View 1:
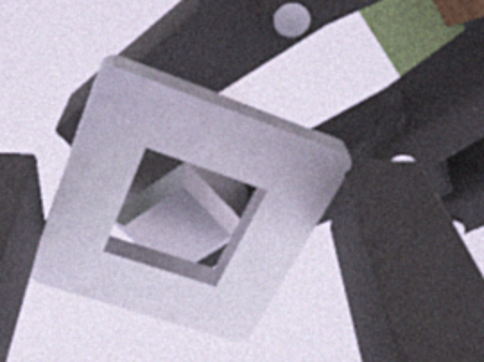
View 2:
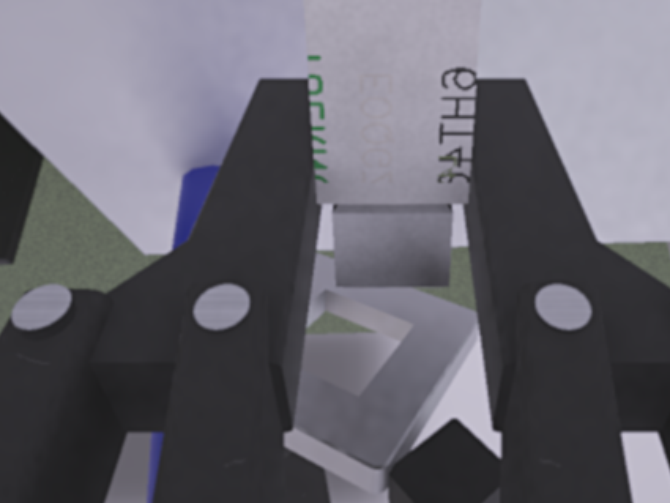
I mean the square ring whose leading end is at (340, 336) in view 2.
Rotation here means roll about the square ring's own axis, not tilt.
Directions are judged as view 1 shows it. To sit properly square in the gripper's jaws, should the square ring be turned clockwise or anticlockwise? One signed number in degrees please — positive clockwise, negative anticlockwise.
-21

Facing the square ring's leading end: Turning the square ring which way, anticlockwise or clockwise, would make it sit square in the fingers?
clockwise

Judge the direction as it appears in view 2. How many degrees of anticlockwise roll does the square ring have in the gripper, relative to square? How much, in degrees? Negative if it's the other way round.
21

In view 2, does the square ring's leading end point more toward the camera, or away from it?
toward

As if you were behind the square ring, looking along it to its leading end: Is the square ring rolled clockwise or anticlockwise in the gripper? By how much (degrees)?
21 degrees clockwise
